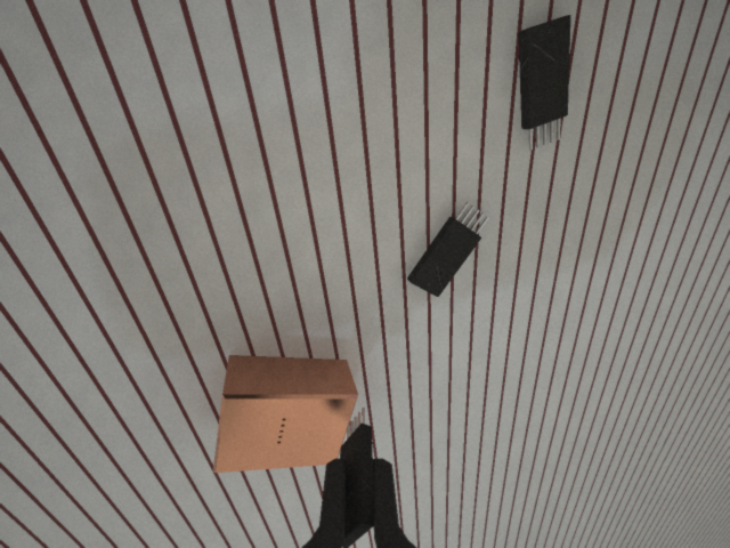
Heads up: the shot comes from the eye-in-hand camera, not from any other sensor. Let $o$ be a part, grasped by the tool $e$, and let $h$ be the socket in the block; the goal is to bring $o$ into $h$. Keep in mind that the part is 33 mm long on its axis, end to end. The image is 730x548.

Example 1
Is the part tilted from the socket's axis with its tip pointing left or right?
right
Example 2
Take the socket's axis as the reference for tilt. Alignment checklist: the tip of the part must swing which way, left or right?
left
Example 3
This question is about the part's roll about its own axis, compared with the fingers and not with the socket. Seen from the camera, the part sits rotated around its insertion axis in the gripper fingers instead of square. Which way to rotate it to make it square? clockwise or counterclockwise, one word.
counterclockwise
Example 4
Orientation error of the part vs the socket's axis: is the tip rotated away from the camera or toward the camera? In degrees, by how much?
toward, 3°
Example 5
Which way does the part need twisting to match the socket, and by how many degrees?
Counterclockwise, 14°
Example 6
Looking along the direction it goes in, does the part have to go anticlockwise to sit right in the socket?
Yes
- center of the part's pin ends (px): [355, 417]
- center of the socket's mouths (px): [281, 431]
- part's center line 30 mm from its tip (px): [354, 522]
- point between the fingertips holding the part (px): [359, 464]
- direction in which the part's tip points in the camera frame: [0.00, -0.48, 0.88]
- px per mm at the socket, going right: 3.2
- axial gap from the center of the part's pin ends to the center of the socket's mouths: 2.1 mm
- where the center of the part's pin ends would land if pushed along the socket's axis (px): [354, 412]
